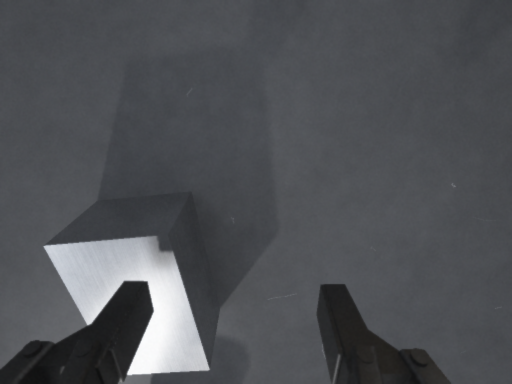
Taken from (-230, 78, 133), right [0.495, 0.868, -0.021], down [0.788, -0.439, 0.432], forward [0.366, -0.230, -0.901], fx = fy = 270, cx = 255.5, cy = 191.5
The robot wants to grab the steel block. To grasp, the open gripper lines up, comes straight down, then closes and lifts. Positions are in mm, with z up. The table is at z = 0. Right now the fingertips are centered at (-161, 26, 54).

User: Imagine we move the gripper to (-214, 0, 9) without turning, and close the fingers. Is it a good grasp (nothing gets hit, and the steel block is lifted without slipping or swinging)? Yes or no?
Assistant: No

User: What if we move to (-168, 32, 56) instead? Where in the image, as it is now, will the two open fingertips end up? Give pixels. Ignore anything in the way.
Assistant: (149, 285) and (324, 288)

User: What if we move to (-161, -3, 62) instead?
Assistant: (86, 338) and (254, 342)

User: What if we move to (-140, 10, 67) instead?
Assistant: (141, 370) and (308, 374)
